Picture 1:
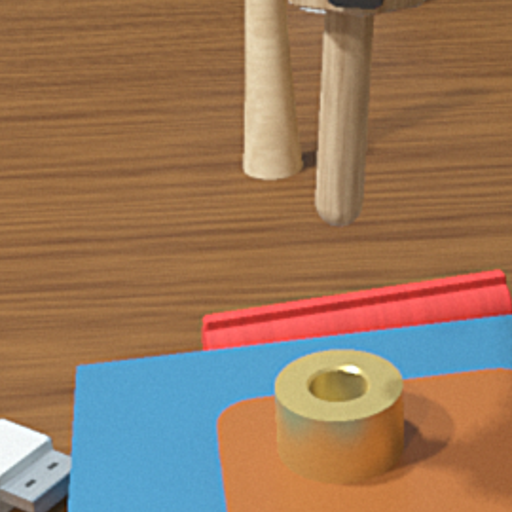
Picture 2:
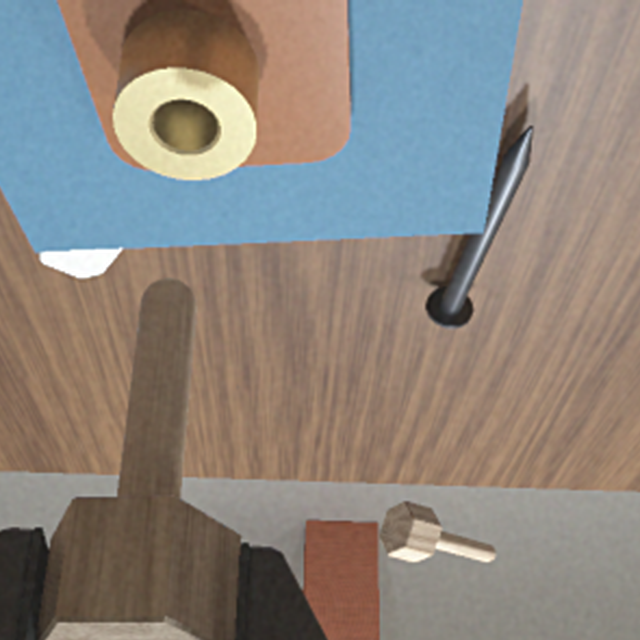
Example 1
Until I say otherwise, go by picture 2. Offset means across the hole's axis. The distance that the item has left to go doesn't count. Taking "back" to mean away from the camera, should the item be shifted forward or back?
back

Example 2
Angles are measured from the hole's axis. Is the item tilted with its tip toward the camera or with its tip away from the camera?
It's tilted 5° with its tip away from the camera.

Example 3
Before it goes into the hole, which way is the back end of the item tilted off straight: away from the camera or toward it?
The back end is tilted 5° toward the camera.

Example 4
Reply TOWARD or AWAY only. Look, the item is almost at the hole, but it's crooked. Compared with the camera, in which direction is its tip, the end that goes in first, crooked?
AWAY
